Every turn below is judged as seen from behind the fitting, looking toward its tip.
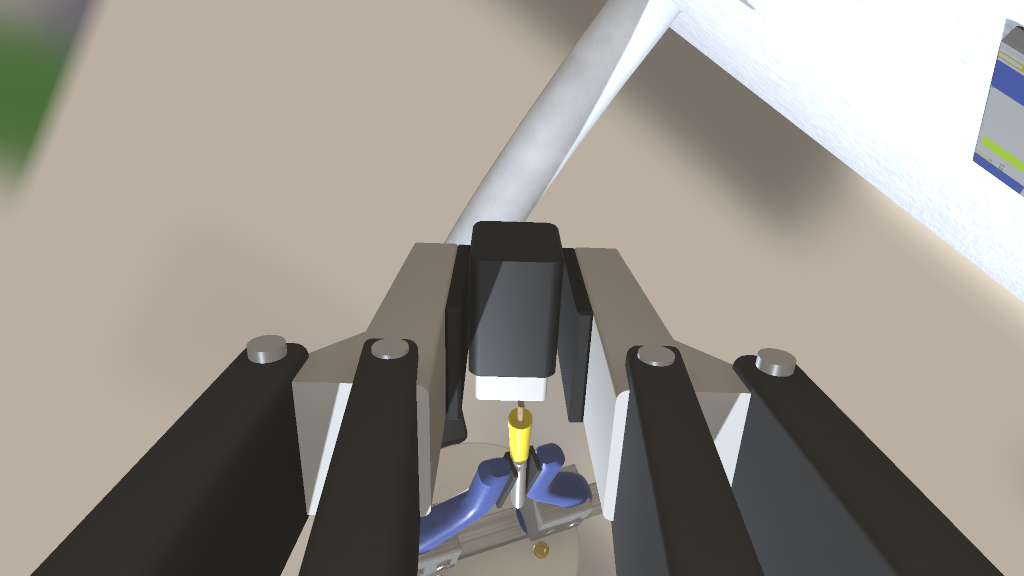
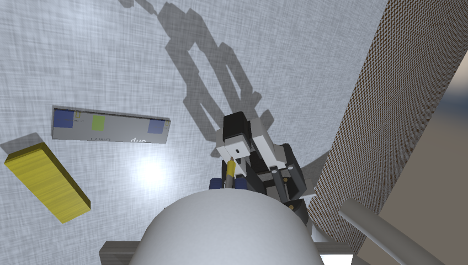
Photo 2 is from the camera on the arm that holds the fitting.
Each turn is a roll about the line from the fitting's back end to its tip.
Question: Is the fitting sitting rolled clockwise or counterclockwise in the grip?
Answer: counterclockwise
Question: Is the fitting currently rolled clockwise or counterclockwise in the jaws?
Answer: counterclockwise
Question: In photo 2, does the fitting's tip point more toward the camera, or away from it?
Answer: away
